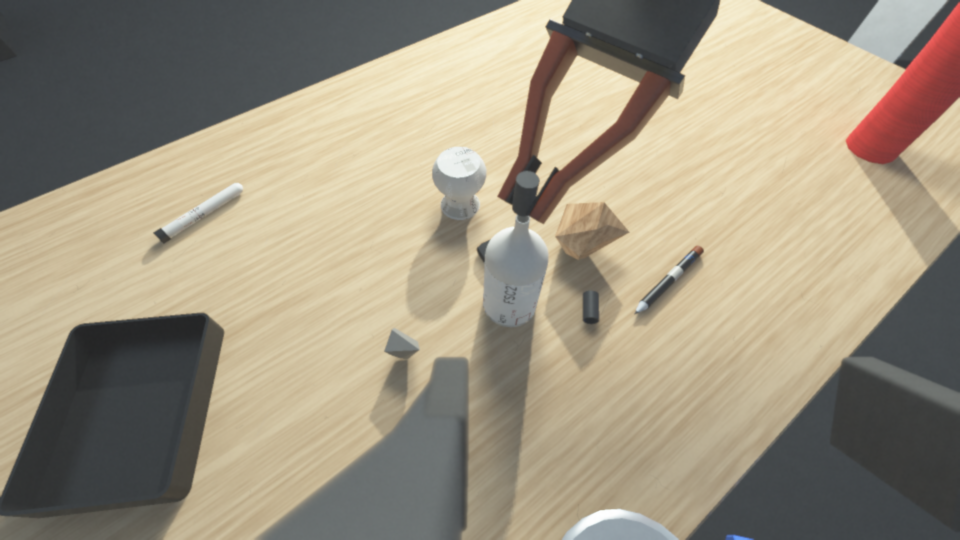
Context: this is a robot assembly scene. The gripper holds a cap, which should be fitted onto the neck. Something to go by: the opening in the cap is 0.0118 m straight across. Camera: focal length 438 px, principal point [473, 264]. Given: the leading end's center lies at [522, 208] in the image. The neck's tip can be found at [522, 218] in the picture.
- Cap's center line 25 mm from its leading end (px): [527, 181]
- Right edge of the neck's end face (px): [530, 219]
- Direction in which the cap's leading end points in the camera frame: [-0.04, 0.56, 0.83]
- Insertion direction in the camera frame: [0.00, 0.54, 0.84]
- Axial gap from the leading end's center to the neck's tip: 10.8 mm
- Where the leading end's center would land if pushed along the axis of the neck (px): [520, 218]
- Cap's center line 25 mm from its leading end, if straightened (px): [526, 182]

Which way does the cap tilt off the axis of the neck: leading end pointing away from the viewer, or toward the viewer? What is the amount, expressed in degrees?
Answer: Toward, 2°

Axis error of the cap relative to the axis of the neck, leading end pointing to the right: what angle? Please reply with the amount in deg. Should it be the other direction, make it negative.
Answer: -2
